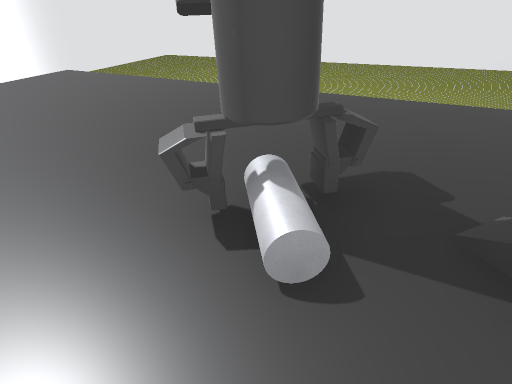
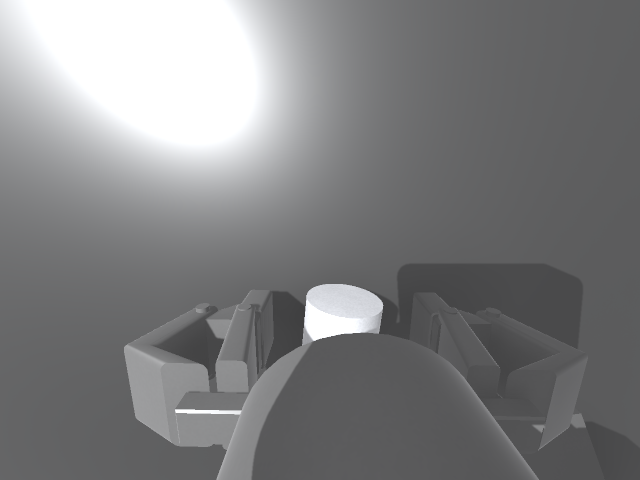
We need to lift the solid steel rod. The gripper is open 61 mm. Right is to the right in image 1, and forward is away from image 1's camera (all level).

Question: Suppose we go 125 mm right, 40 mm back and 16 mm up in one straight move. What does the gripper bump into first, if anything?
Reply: The solid steel rod
